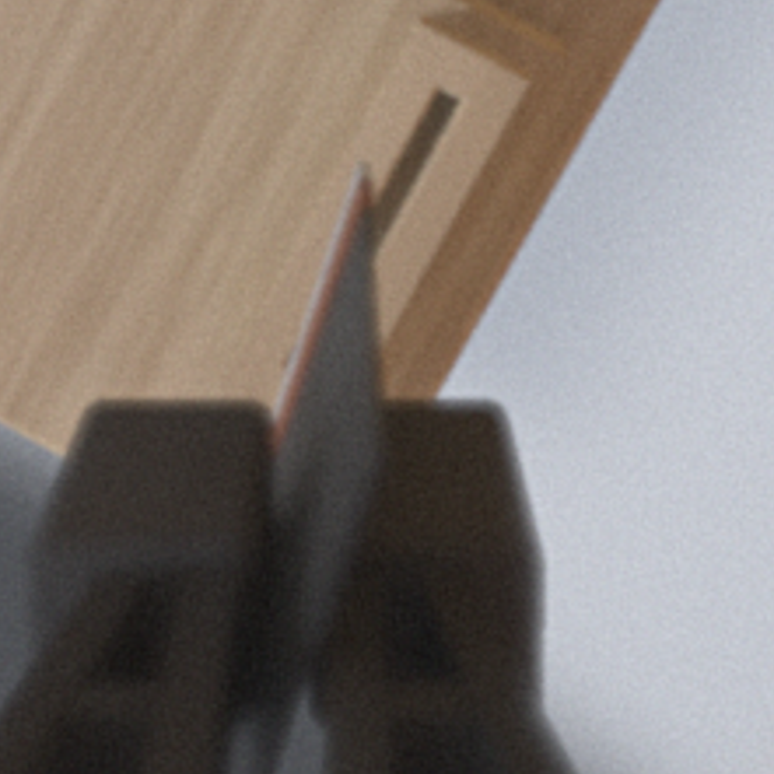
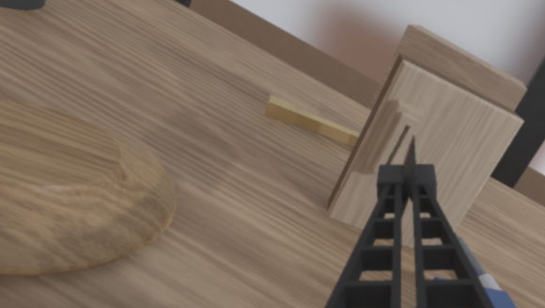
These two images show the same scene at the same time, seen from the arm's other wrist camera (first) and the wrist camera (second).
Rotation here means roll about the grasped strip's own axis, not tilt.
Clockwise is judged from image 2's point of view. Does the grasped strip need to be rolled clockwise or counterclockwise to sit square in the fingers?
Counterclockwise
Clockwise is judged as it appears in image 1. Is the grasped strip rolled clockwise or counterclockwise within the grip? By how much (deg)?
18 degrees clockwise
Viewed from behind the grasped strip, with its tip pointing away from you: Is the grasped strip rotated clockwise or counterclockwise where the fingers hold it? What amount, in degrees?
18 degrees clockwise
